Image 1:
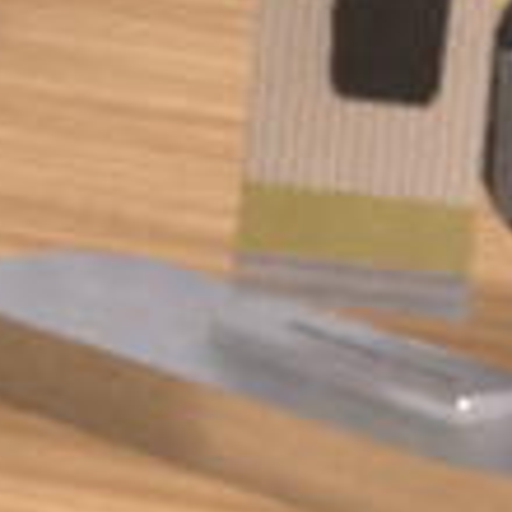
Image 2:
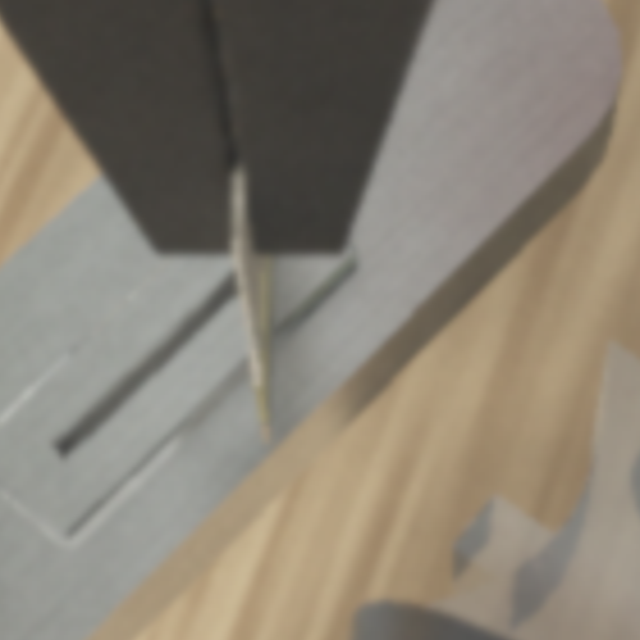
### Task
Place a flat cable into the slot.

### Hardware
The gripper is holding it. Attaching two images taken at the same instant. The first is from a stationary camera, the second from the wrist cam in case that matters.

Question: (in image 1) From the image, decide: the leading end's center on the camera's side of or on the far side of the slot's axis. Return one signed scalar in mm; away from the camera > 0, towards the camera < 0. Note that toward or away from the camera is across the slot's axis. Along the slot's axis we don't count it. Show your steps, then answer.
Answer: Image 1: leading end at x=348, y=307, slot at x=371, y=350
Image 2: leading end at x=271, y=307, slot at x=165, y=349
Let g be the gap along the axis, d the offset away from image 1's camera, and s the offset to the right in image 1
s ≈ -2.2 mm
In image 1 it looks 3.5 mm out along the axis: 0.96 g + 0.27 d = 3.5
In image 2 it looks 7.7 mm across the axis (right is positive): 0.97 d - 0.26 s = 7.7
Solving: g = 1.6 mm, d = 7.3 mm
Answer: 7.3
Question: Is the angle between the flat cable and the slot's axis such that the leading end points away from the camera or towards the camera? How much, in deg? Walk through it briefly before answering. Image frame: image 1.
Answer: If it were straight, the flat cable would be seen about 75° from end-on
It's seen about 76° from end-on
Its back end leans 76 - 75 = 1° away from the camera, so its leading end points towards the camera
Answer: towards, 1 degree
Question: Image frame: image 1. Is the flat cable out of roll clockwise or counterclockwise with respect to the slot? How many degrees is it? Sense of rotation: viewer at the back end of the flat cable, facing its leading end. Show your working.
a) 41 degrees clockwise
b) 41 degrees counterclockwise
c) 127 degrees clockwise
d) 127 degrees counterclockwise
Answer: Across its leading end, its midline runs from x=234, y=293 to x=462, y=320
Matched to the slot, that would run from x=267, y=279 to x=431, y=335
So it's rolled about 41° counterclockwise
Answer: b
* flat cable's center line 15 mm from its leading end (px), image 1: x=363, y=135
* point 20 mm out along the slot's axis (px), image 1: x=382, y=117
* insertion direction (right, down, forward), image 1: [-0.03, 0.99, 0.12]
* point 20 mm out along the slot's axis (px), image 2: x=124, y=201
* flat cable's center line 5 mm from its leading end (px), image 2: x=266, y=276
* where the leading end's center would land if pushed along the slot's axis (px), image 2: x=272, y=318
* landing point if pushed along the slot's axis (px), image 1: x=347, y=325
